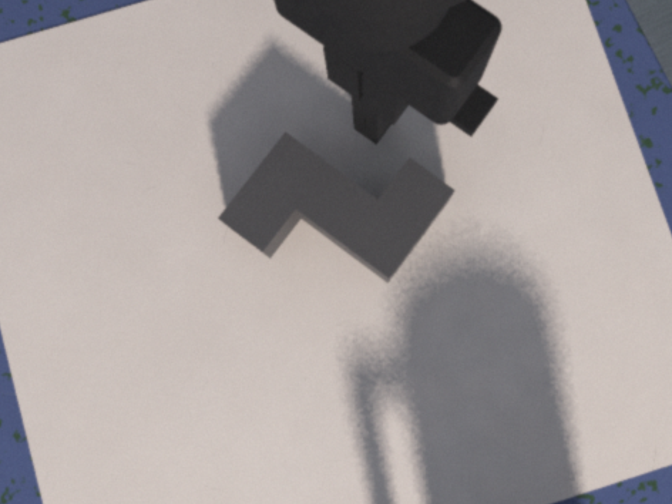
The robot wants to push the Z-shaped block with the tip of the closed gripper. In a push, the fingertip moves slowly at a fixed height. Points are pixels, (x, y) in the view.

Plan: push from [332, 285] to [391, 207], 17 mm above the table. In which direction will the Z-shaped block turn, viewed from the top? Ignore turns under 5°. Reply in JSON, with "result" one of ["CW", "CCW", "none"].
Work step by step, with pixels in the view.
In the view, it goes mostly up.
The center of mass is at [337, 209].
The push's line passes right of the center of mass.
Pushing up, right of the center of mass, turns it counterclockwise.
Answer: {"result": "CCW"}
